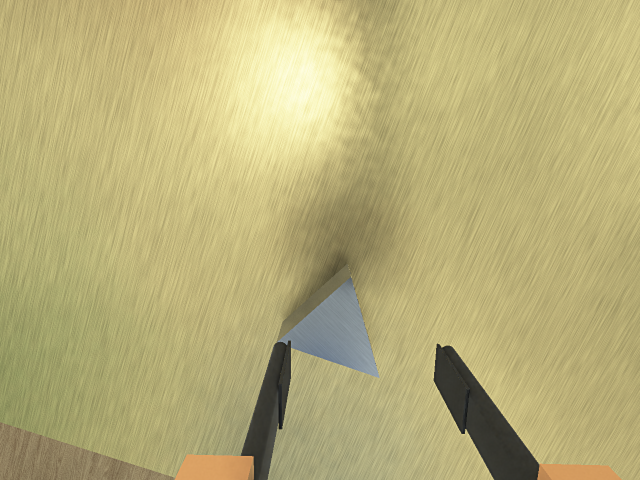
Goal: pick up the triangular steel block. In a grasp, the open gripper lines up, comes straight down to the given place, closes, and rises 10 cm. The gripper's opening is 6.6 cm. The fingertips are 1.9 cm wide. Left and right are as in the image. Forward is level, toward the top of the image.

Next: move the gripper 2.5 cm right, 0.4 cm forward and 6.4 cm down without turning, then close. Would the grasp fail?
Yes.
